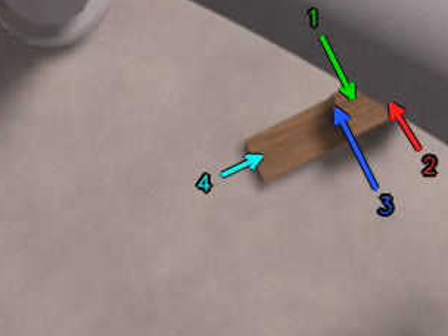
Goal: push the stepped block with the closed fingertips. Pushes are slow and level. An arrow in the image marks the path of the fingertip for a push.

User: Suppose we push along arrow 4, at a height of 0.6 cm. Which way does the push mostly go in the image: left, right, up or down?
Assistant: right

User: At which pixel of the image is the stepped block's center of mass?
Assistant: (351, 112)

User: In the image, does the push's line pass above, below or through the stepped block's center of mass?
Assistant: Through it

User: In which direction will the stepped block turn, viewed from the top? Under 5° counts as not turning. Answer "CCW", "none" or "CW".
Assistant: none
